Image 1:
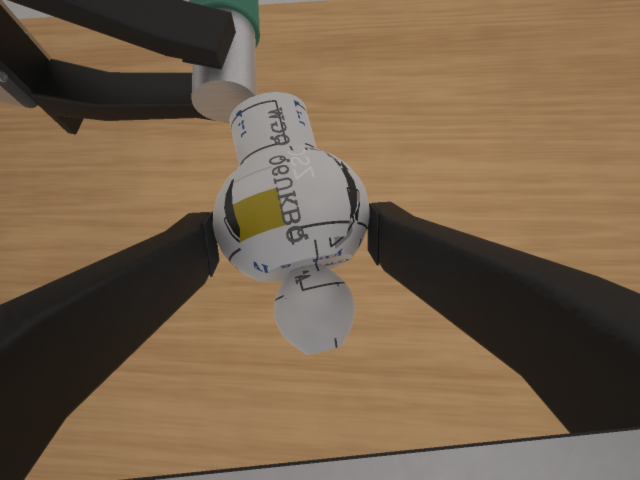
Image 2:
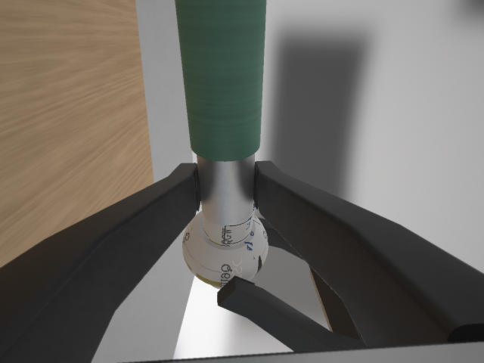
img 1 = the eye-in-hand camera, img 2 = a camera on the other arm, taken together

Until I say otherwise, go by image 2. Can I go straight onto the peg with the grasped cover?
No. Swing the grasped cover's back end 4 deg right and 9 deg to the near side, pivoting on its leading end. Shift the grasped cover 1 mm left and 17 mm to the near side. Then push it straight on.

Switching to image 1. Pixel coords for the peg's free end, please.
(225, 103)

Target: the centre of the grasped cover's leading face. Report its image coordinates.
(268, 116)

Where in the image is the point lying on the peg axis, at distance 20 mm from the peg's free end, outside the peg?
(225, 145)

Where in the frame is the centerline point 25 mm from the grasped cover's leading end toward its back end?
(281, 173)

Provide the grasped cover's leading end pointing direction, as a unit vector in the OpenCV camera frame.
[-0.24, -0.94, 0.23]

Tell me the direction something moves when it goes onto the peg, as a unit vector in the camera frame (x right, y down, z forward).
[-0.08, -0.95, 0.31]

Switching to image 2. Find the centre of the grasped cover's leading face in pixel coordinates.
(229, 200)

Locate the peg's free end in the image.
(227, 207)

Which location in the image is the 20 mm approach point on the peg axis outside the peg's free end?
(228, 236)

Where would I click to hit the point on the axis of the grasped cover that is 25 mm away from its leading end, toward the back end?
(227, 227)

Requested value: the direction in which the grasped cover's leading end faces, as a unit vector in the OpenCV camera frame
[0.09, -0.72, -0.69]

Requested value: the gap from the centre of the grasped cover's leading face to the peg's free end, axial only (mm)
9 mm

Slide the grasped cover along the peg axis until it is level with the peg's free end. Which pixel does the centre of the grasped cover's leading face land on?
(229, 187)

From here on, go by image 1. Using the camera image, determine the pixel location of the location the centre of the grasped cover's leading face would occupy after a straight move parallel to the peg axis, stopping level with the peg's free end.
(267, 98)

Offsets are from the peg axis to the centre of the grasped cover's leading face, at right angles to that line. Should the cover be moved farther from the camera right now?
Yes

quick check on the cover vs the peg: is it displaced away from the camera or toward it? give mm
toward the camera, 4 mm
